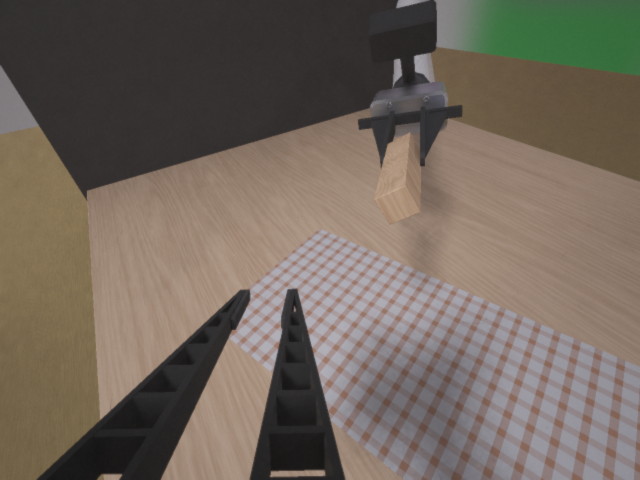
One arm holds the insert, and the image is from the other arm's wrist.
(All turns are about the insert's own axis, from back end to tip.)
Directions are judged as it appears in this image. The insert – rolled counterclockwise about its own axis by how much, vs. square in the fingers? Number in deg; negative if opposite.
23
